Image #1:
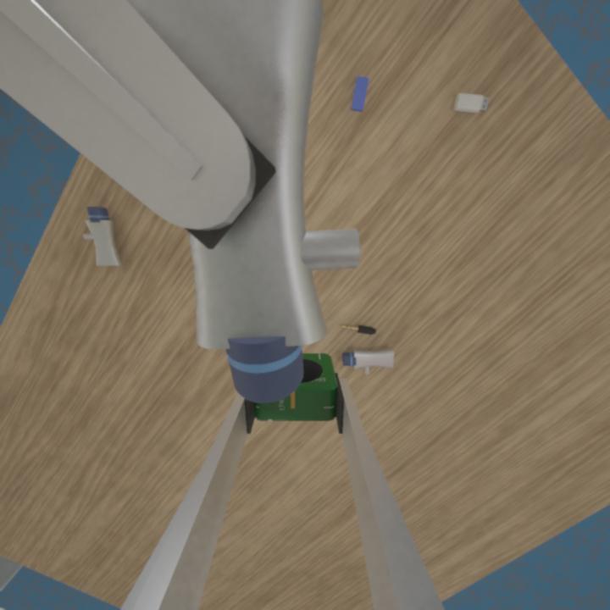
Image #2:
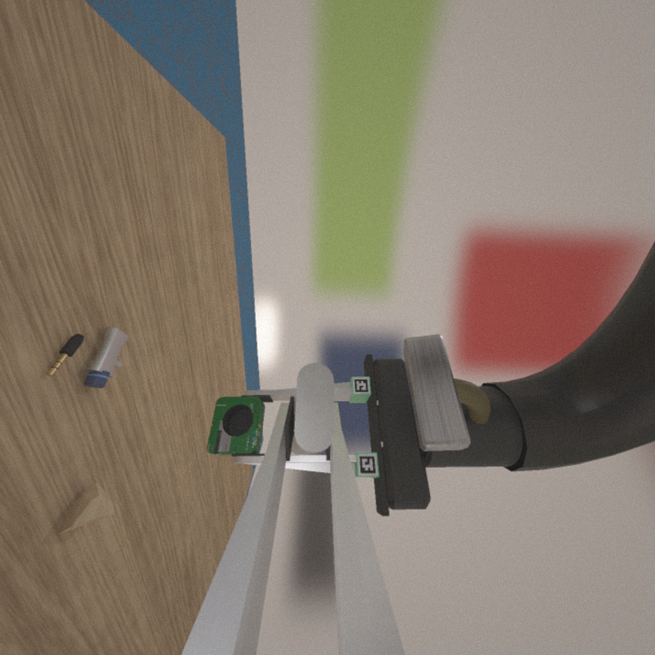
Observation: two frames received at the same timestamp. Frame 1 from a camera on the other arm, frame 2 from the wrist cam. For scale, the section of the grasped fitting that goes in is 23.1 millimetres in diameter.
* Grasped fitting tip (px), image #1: [269, 376]
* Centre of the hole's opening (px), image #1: [300, 369]
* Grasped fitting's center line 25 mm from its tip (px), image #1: [259, 310]
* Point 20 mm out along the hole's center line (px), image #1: [300, 338]
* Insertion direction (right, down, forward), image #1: [0.00, 0.96, 0.27]
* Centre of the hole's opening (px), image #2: [237, 420]
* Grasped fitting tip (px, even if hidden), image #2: [298, 425]
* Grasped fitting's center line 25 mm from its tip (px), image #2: [301, 421]
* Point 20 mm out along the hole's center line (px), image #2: [230, 415]
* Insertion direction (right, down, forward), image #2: [-0.03, 0.50, 0.86]
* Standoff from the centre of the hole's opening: 30 mm
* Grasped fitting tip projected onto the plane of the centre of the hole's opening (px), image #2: [300, 431]
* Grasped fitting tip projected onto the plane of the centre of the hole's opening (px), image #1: [272, 447]
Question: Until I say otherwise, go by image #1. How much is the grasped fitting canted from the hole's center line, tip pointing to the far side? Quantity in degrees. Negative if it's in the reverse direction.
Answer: 9
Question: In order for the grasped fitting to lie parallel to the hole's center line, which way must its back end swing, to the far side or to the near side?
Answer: Far side
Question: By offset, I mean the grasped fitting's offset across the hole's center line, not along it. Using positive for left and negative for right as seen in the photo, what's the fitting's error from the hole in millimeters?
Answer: +13 mm
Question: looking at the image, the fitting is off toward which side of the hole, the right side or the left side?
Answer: the left side
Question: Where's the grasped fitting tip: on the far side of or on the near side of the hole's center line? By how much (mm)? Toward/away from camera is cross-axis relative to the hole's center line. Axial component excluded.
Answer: Near side, 53 mm
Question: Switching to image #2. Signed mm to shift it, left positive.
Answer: 54 mm
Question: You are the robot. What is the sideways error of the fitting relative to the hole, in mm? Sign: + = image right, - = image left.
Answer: +54 mm
